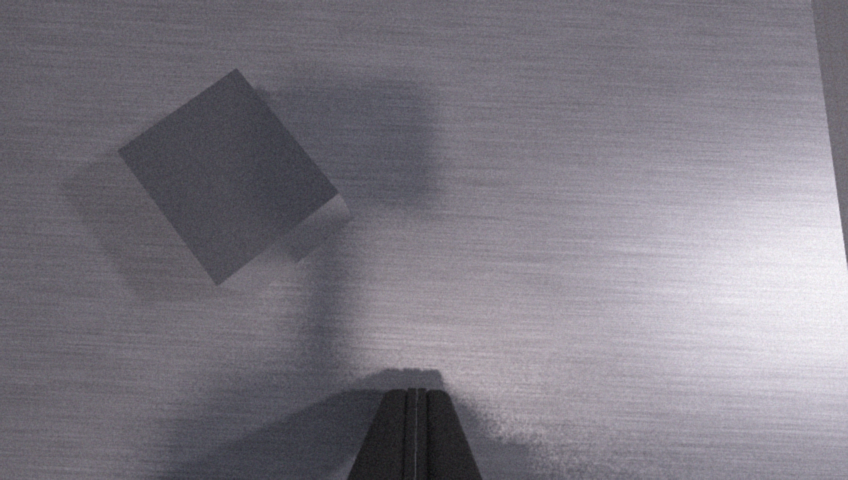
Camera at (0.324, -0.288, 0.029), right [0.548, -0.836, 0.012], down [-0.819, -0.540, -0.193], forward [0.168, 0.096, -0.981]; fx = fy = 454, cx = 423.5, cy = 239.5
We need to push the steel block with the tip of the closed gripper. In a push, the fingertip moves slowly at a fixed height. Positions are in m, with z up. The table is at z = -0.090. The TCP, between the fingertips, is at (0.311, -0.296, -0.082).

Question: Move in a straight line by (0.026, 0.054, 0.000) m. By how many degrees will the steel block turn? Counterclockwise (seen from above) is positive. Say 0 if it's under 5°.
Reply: 14
